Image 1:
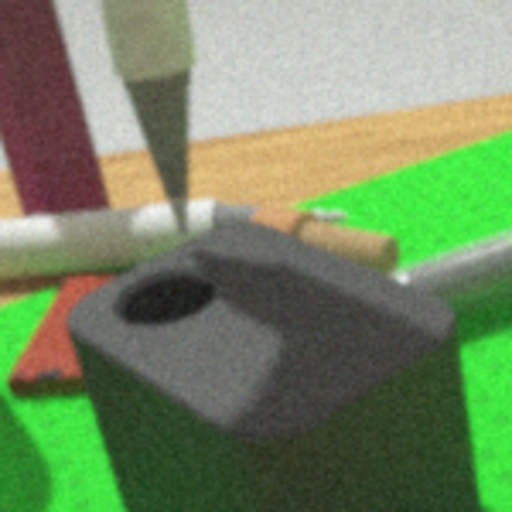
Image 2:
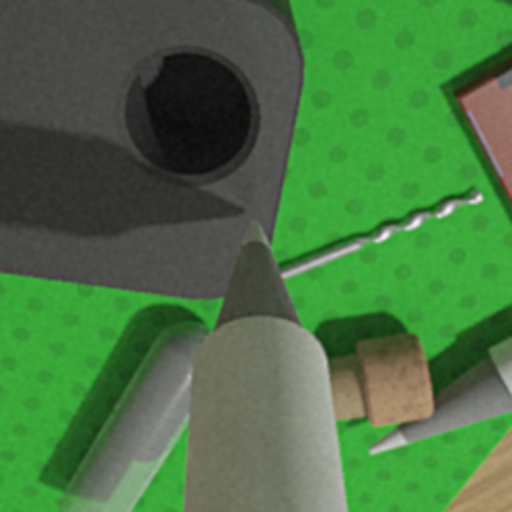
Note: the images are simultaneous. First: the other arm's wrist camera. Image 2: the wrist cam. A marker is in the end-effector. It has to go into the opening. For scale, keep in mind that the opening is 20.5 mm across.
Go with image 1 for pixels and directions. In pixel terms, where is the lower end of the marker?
[183, 233]
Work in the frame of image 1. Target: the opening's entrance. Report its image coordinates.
[166, 296]
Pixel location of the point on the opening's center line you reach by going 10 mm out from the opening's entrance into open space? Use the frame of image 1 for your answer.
[155, 255]
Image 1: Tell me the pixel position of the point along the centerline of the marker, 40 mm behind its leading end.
[153, 60]
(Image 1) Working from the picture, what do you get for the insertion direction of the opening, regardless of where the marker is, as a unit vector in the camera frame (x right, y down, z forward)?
[0.17, 0.86, 0.49]
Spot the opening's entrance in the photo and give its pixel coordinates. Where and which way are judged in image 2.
[187, 119]
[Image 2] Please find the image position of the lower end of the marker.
[254, 224]
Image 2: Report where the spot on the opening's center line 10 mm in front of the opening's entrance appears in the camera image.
[184, 139]
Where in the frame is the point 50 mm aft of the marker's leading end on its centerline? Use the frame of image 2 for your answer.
[261, 428]
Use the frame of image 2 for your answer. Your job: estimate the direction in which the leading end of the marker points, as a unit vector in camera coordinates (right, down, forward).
[-0.02, -0.57, 0.82]
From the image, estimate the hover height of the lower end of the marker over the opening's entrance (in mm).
4 mm
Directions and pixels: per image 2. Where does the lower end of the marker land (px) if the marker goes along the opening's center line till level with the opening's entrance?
[253, 215]
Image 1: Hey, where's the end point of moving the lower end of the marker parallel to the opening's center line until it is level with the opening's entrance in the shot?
[187, 249]
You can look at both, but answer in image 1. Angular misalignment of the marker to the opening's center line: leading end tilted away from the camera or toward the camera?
Toward
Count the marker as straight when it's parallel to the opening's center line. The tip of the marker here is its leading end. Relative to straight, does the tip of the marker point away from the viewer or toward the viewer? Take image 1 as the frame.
toward
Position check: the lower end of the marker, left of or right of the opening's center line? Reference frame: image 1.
Right
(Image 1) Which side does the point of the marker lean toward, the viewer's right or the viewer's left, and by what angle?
The viewer's left, 4°
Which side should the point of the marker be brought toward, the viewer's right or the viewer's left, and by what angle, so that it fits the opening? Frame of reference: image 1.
The viewer's right, 4°
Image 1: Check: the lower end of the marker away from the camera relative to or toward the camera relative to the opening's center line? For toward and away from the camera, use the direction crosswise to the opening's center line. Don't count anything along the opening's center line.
Away
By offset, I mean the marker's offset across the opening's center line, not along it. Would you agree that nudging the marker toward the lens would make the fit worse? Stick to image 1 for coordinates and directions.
No
